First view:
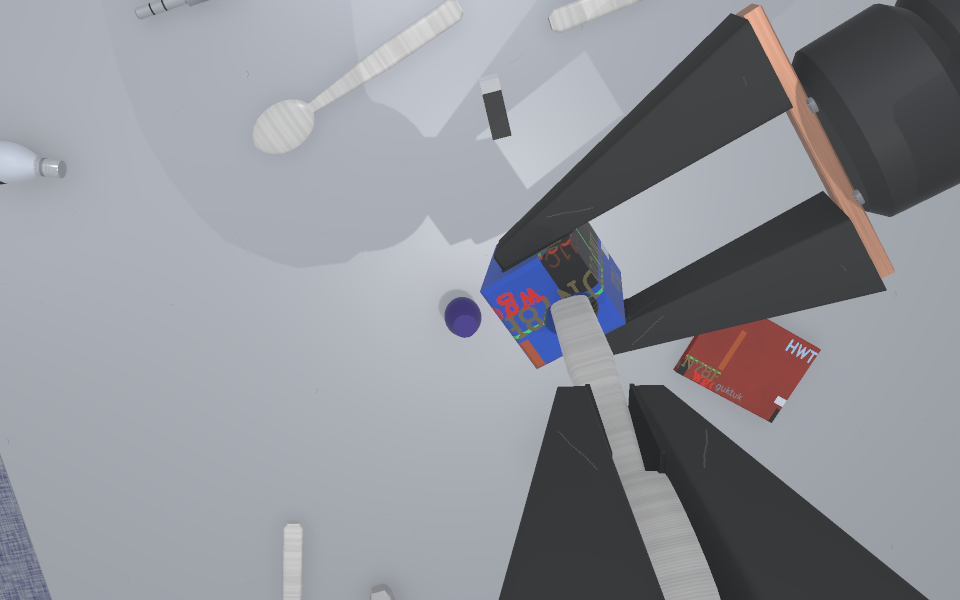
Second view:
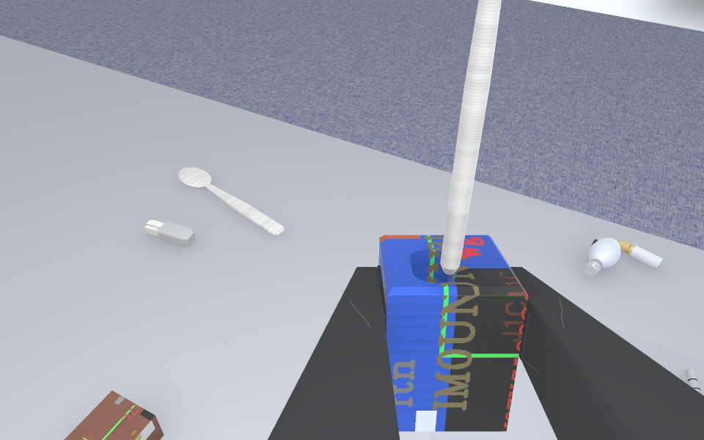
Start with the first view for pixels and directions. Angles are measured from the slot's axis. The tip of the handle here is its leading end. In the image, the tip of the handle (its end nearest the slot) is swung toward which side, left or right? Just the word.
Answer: left

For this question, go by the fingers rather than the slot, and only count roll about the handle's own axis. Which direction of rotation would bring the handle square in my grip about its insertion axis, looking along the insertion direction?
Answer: Clockwise

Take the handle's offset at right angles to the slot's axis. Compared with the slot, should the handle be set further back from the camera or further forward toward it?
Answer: Further back

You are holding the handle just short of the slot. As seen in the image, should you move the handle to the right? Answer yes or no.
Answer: Yes

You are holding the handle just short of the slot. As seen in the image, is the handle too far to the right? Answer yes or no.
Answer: No

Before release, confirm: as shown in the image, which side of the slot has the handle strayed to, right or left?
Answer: Left

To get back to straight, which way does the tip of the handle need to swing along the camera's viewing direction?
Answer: Toward the camera

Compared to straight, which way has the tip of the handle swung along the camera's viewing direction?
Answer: Away from the camera

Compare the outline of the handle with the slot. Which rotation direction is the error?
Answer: Clockwise

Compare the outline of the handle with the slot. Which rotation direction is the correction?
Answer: Counterclockwise

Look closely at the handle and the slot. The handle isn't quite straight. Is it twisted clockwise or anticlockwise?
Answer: clockwise
